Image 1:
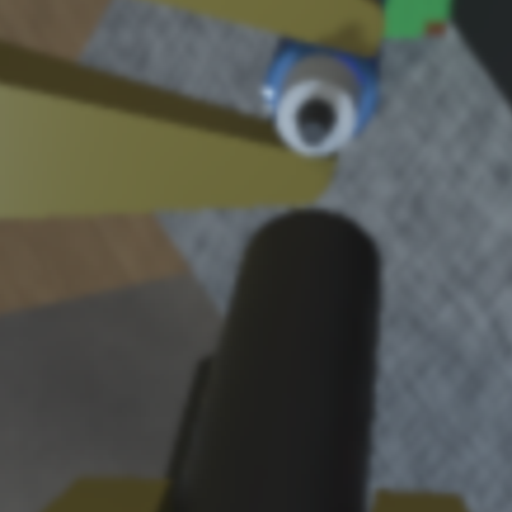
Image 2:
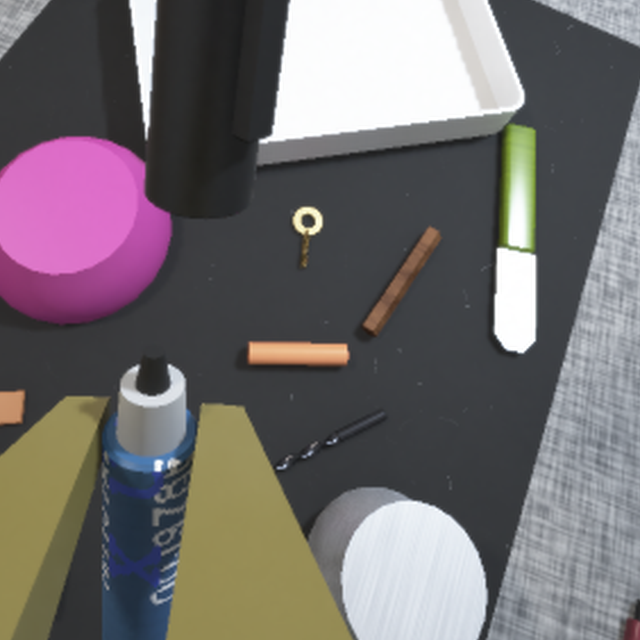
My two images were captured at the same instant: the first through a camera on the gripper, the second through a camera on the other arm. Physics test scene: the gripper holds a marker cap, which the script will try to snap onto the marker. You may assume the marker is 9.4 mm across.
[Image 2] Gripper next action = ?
Swing the marker cap's tail end 2° left, pivoting on its leading end. Move the marker cap 4.7 mm left and 2.6 mm toward the camera. Then push it straight on.
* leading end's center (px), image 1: [312, 272]
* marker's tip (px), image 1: [312, 135]
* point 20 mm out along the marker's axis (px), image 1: [296, 215]
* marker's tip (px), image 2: [154, 351]
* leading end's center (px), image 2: [198, 194]
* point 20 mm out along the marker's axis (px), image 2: [158, 211]
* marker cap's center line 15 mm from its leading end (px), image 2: [209, 76]
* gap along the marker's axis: 21.1 mm
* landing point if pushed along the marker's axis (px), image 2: [190, 338]
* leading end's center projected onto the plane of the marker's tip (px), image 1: [326, 181]
